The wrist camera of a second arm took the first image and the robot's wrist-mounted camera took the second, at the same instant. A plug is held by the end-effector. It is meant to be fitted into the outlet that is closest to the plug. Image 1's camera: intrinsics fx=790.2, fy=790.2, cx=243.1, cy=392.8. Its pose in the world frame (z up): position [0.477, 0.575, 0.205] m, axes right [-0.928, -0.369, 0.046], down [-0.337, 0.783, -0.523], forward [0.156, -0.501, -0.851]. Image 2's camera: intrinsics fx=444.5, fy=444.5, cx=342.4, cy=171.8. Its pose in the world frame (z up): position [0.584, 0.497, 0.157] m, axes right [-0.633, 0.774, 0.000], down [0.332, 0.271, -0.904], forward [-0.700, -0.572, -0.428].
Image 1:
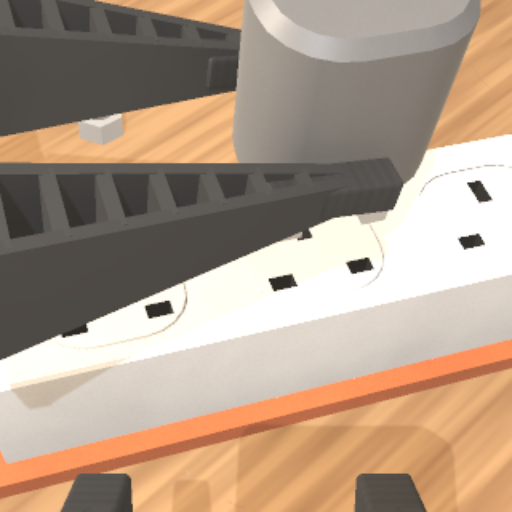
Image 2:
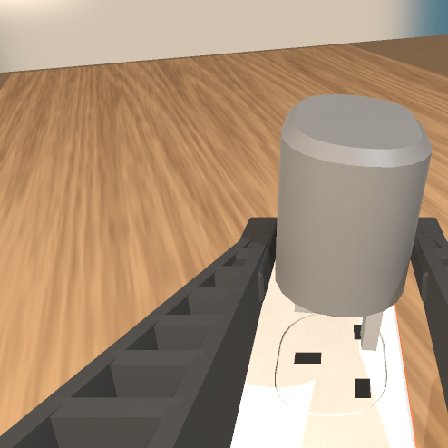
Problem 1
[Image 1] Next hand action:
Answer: Tilt the plug's tail end 3° left and 5° away from the camera, pivoting on its bottom. Move the plug 0.8 mm right and 1.5 mm away from the camera. Then guide it straight in.
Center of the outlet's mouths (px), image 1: (309,248)
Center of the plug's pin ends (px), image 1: (315,196)
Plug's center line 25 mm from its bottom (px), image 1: (333,121)
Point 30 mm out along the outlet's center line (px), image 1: (324,163)
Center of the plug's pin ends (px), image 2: (334,311)
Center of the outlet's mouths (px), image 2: (331,358)
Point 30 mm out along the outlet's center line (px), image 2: (330,282)
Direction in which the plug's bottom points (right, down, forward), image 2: [-0.10, 0.90, 0.43]
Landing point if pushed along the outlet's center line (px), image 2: (334,361)
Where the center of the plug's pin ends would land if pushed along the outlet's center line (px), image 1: (306,251)
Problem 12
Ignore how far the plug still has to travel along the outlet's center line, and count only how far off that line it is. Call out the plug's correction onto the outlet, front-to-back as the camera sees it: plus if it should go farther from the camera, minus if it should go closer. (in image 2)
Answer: +1.4 mm
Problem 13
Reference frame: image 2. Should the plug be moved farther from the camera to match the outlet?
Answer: Yes
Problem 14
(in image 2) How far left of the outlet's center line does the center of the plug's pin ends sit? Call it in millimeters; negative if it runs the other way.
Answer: -0.9
